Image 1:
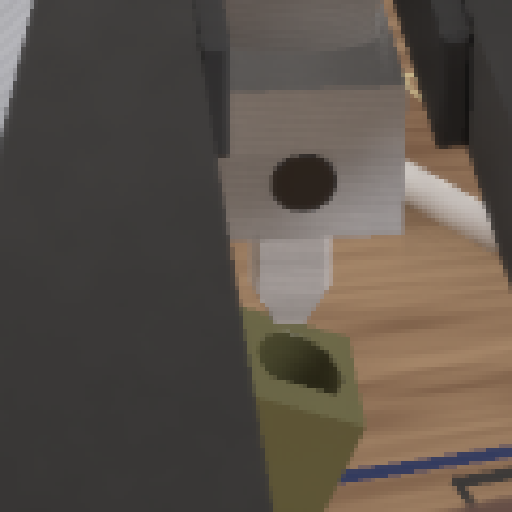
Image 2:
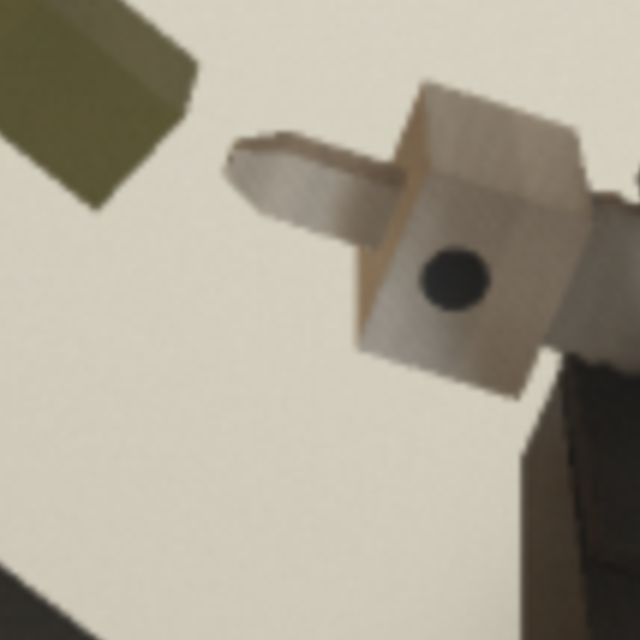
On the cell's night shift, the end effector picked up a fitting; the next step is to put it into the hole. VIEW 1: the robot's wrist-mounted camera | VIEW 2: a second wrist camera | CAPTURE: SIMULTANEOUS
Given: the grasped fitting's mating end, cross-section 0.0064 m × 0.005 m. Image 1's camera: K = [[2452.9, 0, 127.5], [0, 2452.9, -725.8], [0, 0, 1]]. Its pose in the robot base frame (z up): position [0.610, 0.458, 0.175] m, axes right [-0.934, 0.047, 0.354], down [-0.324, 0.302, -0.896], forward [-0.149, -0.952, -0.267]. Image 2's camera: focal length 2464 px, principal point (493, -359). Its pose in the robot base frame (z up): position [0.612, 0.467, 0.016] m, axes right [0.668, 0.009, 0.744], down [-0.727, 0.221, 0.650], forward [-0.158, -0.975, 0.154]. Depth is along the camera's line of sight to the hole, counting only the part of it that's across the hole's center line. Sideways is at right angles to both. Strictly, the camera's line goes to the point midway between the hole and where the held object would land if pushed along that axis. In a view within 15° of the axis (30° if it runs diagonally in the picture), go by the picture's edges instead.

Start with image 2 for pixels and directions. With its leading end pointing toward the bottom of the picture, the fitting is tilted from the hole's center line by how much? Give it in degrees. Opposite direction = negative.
20

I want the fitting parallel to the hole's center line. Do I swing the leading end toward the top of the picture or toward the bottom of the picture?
Up

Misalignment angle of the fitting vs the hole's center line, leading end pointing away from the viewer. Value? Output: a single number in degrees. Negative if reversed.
5

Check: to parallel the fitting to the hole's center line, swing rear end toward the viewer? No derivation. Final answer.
No

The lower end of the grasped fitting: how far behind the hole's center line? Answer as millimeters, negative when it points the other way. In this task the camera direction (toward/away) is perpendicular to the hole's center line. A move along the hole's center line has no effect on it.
-2.7
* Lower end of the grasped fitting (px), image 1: (289, 317)
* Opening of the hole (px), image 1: (300, 365)
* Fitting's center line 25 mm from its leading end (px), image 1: (292, 35)
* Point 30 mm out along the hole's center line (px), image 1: (445, 62)
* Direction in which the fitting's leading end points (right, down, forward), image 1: [0.01, 0.97, 0.25]
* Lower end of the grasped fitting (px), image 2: (230, 158)
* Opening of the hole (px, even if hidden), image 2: (149, 136)
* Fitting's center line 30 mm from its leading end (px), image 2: (609, 280)
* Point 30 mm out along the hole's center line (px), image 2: (453, 381)
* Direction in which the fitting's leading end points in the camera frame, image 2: [-0.93, -0.33, -0.14]
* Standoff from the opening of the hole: 5.2 mm
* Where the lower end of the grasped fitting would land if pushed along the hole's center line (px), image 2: (175, 114)
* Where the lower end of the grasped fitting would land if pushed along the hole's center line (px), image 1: (264, 368)
